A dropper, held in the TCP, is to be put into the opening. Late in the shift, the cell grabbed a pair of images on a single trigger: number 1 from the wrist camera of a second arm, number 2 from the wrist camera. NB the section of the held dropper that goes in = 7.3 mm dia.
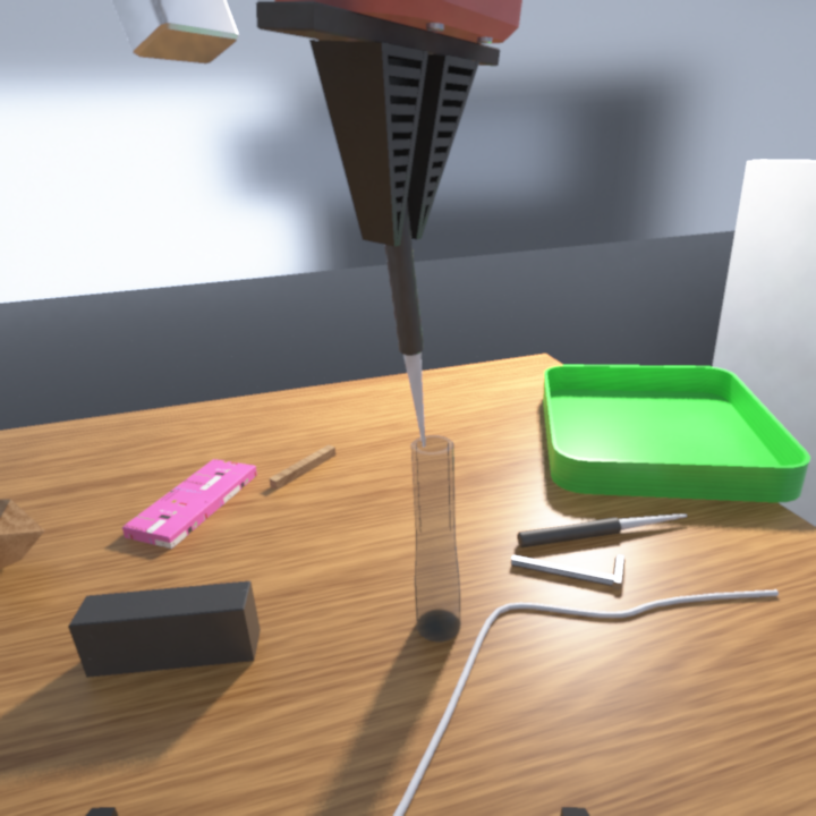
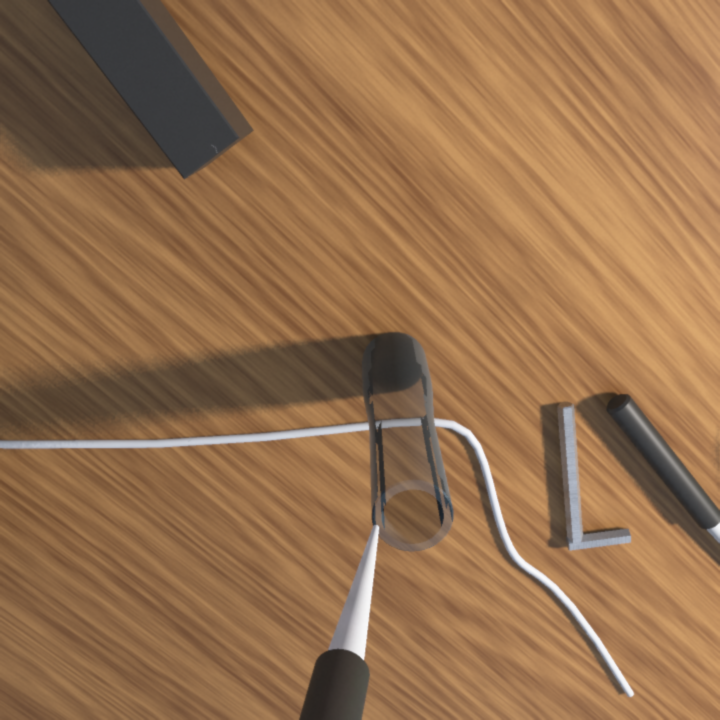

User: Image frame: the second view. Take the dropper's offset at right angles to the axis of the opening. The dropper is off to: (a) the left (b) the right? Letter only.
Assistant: a
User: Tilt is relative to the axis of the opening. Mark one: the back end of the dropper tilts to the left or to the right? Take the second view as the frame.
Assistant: left
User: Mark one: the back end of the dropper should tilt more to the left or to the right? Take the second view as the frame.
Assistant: right
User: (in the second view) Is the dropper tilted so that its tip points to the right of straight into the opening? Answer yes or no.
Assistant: yes
